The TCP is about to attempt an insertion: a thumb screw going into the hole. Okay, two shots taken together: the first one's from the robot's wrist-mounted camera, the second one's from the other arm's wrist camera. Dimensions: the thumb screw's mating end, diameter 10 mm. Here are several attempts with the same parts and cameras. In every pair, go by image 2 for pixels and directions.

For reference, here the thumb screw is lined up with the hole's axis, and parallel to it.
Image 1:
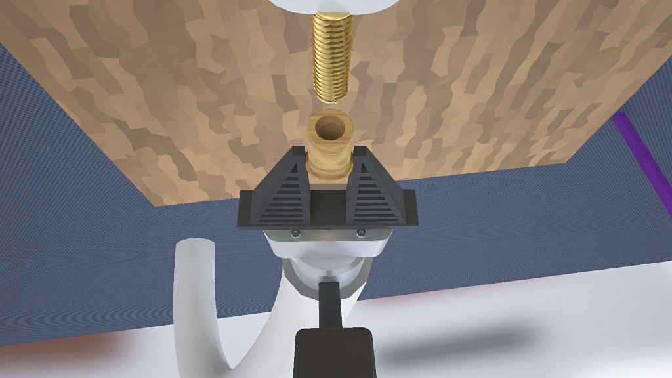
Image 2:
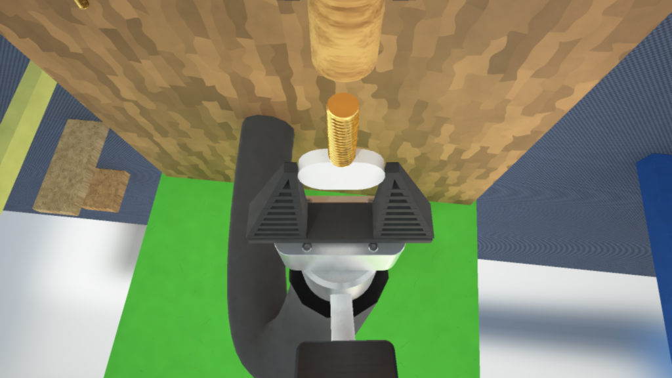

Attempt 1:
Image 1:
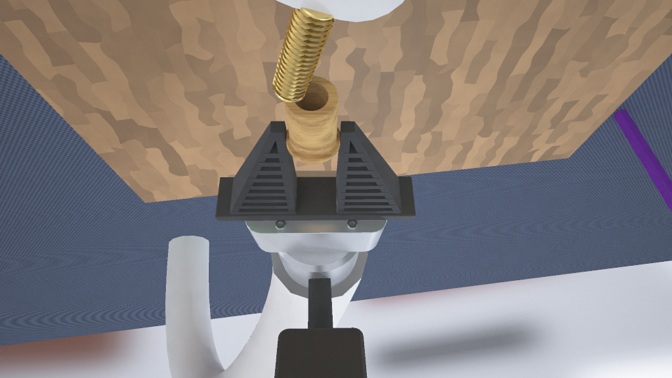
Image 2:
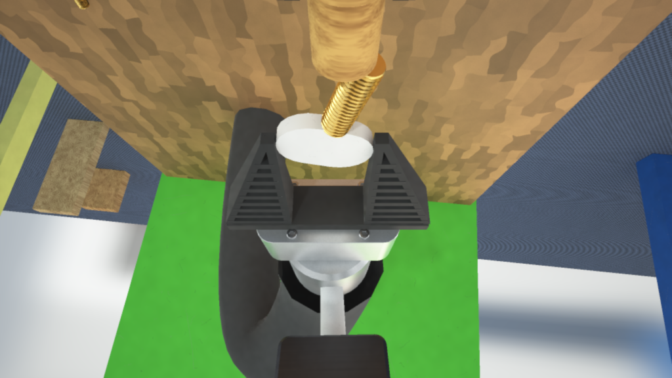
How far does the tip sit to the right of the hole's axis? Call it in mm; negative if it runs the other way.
6.2
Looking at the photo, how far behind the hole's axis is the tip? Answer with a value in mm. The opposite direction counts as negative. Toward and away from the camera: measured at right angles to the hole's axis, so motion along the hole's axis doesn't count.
1.1
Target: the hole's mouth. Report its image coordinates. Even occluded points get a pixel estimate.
(344, 57)

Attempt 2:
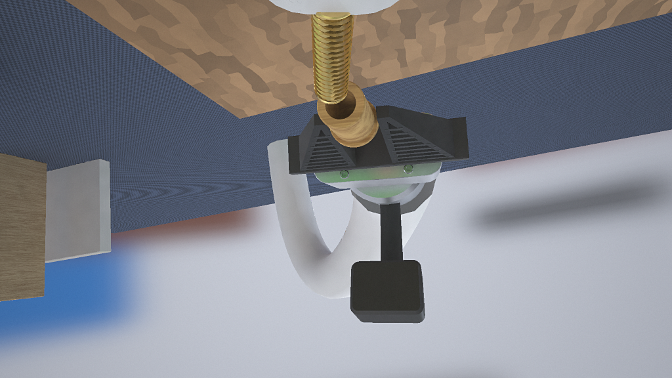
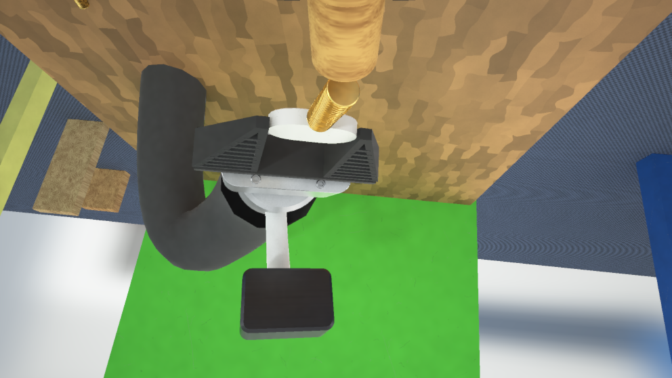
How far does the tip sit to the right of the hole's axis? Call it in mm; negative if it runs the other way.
0.0
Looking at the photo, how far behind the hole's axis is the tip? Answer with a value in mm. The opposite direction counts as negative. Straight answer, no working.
0.0
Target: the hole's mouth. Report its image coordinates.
(344, 57)

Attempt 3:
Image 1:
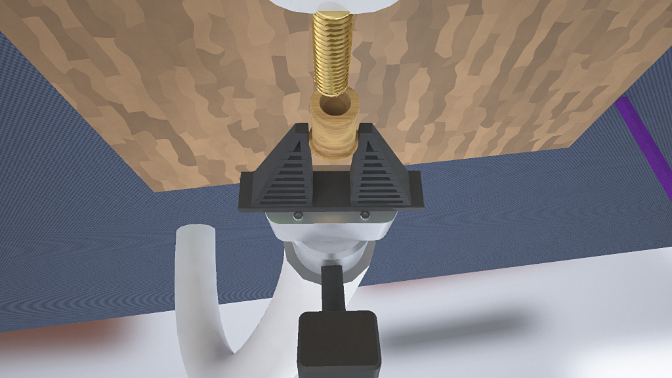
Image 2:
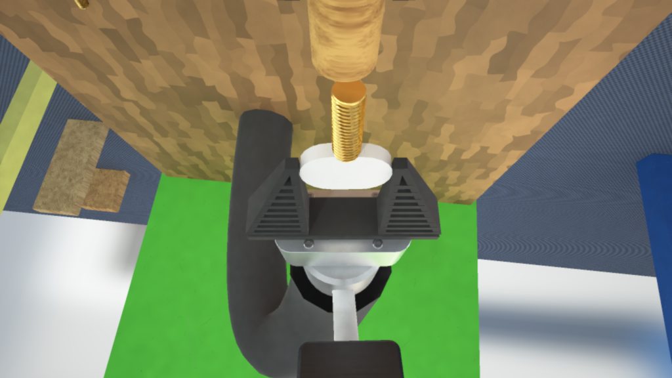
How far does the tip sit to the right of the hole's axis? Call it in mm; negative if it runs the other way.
1.5
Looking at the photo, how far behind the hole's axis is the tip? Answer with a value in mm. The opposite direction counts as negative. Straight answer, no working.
-1.0
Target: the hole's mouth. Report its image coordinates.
(344, 57)
